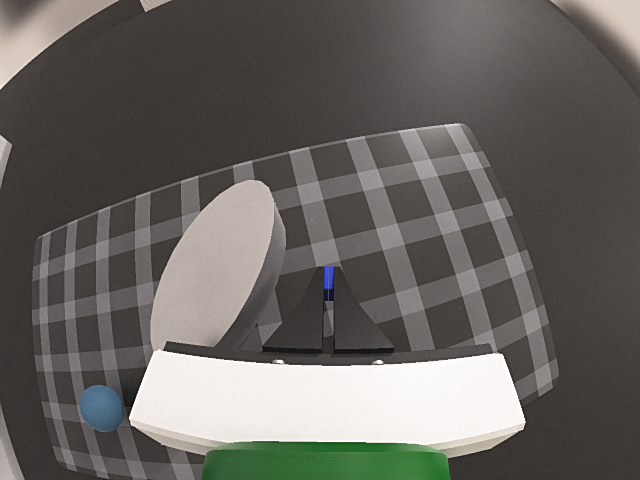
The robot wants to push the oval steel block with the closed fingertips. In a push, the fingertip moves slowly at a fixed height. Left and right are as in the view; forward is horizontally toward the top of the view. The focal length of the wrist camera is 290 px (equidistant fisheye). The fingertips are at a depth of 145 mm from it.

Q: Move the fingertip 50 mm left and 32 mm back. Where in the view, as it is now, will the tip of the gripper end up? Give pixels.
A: [230, 332]

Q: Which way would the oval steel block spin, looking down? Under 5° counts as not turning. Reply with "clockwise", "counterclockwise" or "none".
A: clockwise
